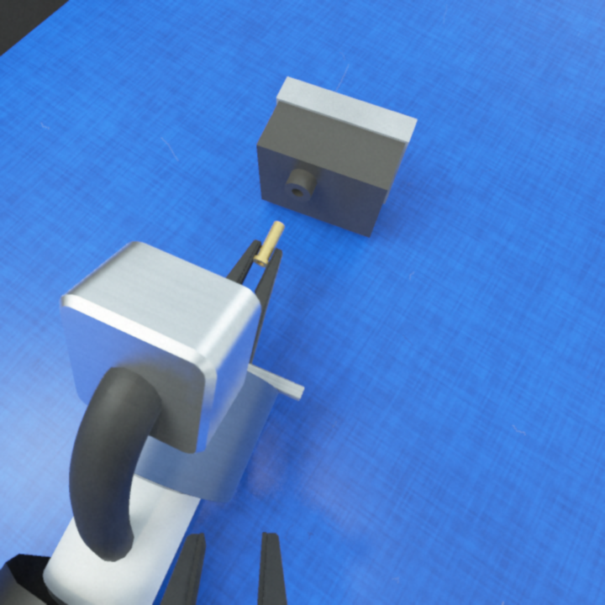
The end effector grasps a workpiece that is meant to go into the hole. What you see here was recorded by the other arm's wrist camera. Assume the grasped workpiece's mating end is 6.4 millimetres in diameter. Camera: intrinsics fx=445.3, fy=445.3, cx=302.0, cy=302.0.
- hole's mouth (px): (297, 192)
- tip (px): (279, 224)
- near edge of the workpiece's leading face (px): (280, 222)
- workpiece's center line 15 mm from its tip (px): (267, 248)
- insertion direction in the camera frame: [0.36, -0.88, 0.32]
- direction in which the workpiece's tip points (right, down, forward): [0.39, -0.87, 0.29]
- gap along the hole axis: 23.3 mm
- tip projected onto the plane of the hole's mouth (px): (295, 189)
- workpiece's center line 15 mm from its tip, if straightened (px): (268, 248)
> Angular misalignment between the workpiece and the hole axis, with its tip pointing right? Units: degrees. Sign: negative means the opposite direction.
+2
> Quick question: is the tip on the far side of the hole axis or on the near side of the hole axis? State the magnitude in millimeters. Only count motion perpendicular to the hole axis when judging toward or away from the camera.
near side, 2.0 mm
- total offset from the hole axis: 2.6 mm
